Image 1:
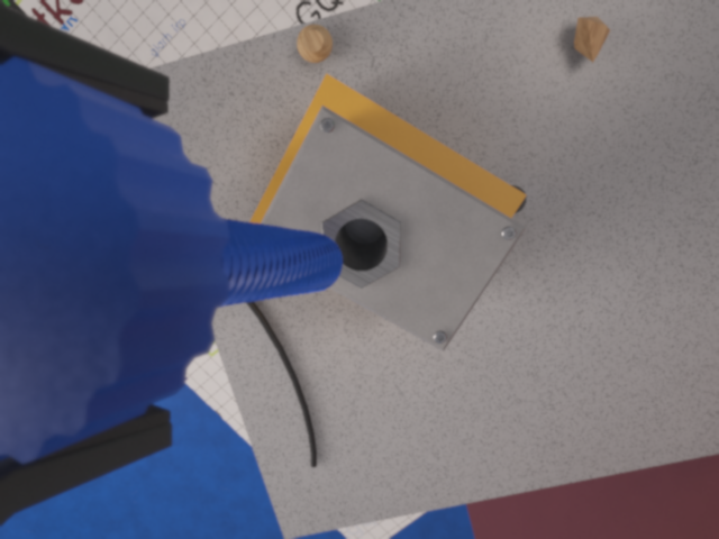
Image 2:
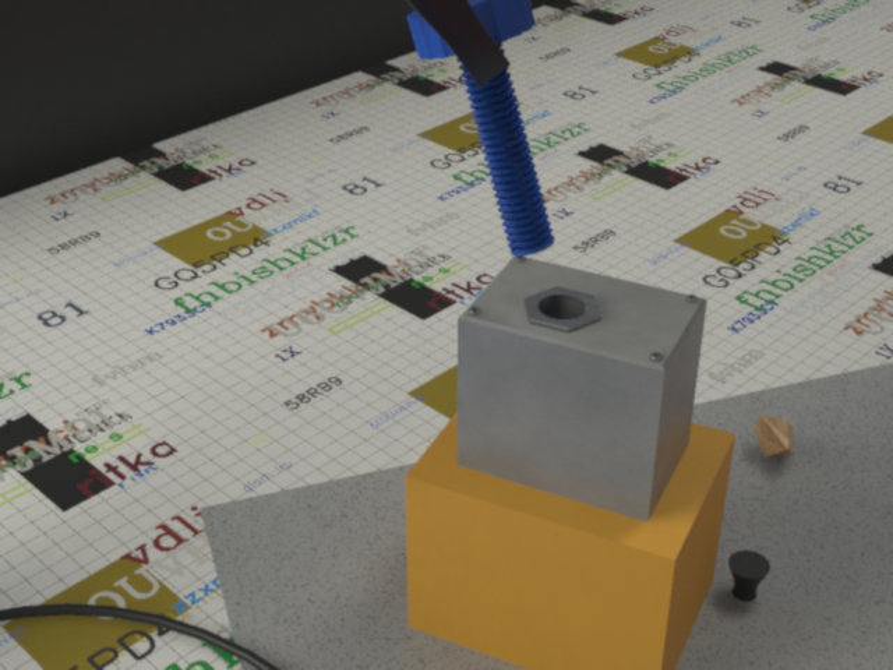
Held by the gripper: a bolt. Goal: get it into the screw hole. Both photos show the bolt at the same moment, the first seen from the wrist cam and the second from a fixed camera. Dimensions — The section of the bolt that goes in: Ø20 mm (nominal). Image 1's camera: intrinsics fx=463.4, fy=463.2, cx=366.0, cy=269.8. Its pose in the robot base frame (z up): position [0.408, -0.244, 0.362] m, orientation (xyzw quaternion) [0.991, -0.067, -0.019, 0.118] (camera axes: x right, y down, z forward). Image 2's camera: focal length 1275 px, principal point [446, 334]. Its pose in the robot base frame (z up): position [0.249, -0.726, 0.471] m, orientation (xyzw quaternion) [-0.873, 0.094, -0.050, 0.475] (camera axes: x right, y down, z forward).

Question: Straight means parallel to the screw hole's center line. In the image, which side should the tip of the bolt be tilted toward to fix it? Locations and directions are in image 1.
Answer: Left
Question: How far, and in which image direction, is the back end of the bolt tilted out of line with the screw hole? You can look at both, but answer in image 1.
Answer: 15° to the left
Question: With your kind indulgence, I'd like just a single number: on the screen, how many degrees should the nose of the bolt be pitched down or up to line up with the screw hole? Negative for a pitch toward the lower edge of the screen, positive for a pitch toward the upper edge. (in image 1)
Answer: +12°
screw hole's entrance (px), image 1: [361, 245]
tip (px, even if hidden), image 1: [316, 262]
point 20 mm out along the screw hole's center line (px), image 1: [359, 255]
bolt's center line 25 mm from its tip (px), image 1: [282, 262]
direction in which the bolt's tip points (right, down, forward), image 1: [0.28, -0.02, 0.96]
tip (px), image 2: [532, 247]
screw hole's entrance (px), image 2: [562, 306]
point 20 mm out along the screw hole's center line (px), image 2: [564, 266]
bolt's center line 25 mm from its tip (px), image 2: [517, 191]
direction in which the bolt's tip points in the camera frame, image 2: [0.27, 0.90, 0.35]
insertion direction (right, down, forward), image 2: [0.00, 0.84, 0.54]
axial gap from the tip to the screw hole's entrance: 30.2 mm
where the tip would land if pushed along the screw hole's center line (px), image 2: [530, 308]
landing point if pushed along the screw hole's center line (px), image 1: [325, 245]
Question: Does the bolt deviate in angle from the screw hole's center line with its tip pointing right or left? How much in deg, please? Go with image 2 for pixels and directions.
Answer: 17° right
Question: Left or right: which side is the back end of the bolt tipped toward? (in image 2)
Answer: Left
